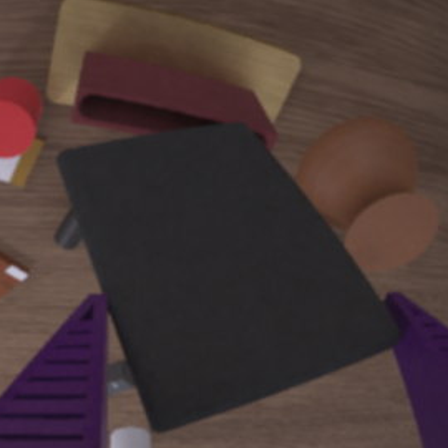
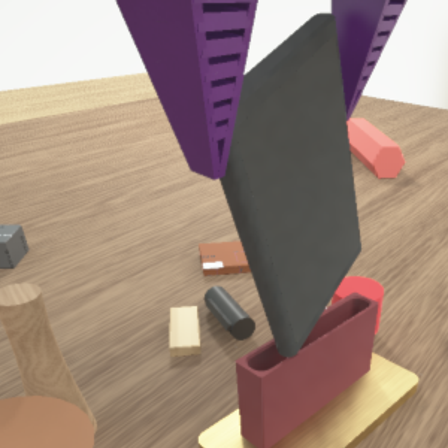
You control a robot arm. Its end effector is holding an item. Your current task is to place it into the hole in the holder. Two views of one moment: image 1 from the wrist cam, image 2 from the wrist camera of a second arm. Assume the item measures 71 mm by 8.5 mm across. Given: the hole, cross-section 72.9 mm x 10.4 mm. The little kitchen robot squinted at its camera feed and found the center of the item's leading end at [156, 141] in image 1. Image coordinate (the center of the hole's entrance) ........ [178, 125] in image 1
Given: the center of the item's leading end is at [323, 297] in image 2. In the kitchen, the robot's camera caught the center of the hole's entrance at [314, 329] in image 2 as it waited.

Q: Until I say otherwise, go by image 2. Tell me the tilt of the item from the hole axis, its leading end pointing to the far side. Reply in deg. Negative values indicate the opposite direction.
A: 14
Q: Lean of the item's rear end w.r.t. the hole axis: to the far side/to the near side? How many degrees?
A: 14 degrees to the near side
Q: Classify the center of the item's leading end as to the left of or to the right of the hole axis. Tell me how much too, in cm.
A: 0.34 cm right
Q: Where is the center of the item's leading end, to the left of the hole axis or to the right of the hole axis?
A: right
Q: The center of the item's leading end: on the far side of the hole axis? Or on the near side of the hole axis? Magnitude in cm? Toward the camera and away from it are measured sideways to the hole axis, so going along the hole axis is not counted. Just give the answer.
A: 0.80 cm to the far side
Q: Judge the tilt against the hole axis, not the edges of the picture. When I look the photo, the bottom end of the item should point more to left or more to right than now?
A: left
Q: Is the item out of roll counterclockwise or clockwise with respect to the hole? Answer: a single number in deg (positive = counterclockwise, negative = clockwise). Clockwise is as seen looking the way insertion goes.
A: 14
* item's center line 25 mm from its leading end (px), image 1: [184, 184]
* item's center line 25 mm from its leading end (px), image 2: [313, 251]
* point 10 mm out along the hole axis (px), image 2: [314, 309]
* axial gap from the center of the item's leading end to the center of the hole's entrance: 1.13 cm
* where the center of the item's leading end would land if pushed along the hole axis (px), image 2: [322, 319]
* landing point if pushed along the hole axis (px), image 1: [154, 126]
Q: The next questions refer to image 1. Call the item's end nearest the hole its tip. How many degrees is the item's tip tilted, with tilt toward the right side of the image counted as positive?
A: -16°
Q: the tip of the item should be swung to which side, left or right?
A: right
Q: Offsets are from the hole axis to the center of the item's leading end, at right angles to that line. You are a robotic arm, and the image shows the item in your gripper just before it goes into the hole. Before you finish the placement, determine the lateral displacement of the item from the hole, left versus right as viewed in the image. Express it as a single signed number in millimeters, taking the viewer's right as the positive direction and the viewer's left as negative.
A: -8.6 mm
